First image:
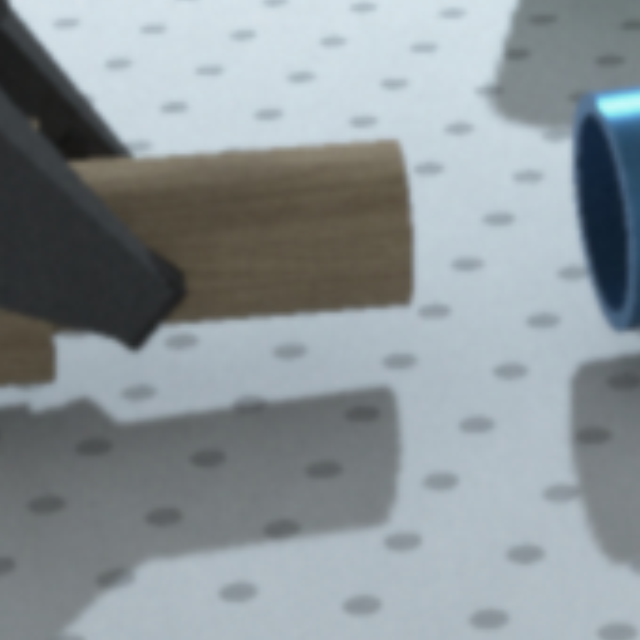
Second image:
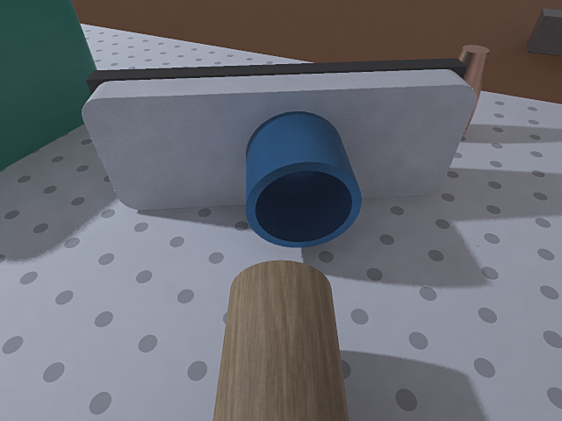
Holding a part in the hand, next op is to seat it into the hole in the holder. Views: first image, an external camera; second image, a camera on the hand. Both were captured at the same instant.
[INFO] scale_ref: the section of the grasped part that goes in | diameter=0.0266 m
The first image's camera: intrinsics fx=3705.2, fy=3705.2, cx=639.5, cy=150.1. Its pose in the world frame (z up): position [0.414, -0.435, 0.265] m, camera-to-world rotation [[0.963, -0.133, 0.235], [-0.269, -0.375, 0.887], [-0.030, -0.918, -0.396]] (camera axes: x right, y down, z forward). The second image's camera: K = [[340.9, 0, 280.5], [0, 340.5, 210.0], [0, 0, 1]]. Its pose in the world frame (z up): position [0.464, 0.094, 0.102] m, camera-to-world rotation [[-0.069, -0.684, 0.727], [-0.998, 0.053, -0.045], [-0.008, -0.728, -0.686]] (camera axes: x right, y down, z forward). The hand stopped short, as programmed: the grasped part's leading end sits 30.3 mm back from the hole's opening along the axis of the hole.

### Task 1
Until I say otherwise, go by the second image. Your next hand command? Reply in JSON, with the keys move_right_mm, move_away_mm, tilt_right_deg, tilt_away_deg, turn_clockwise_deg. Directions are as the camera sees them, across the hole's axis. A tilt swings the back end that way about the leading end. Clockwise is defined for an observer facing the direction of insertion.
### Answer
{"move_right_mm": 9.7, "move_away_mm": -0.2, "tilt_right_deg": 4, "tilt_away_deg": 3, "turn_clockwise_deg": 0}
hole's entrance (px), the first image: [602, 213]
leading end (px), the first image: [402, 222]
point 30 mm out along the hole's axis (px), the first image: [416, 239]
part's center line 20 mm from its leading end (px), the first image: [276, 232]
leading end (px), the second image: [281, 293]
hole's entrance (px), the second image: [303, 209]
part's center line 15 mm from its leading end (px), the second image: [281, 347]
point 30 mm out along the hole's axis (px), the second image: [317, 287]
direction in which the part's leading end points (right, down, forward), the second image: [0.00, -0.66, 0.75]
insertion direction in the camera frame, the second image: [-0.07, -0.68, 0.73]
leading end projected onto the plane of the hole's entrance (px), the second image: [274, 214]
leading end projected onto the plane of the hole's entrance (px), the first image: [587, 196]

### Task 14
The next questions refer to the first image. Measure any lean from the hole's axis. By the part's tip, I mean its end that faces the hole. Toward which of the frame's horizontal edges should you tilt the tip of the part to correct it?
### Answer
Toward the top edge

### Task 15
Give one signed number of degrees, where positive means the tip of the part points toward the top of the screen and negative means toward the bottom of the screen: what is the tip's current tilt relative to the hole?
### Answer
-4
